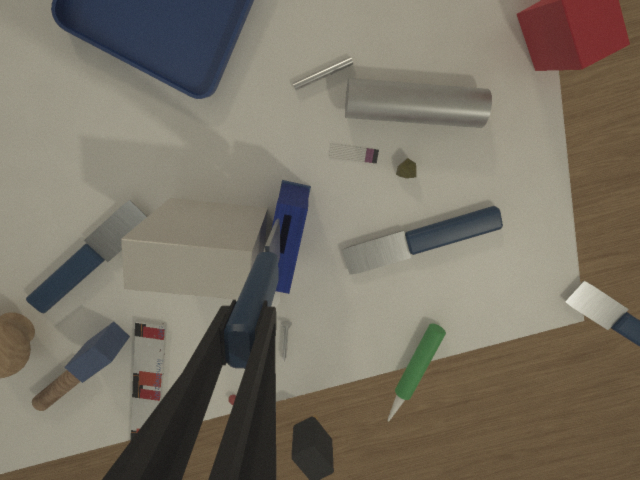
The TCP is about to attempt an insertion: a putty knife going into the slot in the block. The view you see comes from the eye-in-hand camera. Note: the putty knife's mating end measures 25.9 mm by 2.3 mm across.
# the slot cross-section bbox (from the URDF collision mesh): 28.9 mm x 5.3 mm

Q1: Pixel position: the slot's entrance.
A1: [284, 234]
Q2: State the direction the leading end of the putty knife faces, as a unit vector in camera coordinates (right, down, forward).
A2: [0.01, -0.34, 0.94]
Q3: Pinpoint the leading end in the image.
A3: [279, 235]
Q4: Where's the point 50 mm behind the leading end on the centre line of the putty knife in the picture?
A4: [269, 264]
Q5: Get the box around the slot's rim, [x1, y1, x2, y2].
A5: [276, 214, 291, 253]
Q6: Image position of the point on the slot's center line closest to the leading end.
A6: [283, 239]
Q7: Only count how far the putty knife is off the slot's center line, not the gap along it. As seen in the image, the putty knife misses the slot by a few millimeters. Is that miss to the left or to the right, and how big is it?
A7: To the left, 3 mm
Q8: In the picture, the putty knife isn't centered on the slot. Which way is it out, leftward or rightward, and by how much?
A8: Leftward, 3 mm
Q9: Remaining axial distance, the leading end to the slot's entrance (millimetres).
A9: 10 mm
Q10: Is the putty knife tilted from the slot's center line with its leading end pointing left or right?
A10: right
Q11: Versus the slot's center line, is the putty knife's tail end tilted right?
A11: no
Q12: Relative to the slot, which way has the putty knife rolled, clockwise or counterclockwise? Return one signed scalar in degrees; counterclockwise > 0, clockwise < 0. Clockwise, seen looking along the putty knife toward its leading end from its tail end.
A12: 11.7
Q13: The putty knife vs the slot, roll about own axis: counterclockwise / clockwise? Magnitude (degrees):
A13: counterclockwise, 11.7°
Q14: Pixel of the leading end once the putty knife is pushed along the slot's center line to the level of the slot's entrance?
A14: [280, 230]
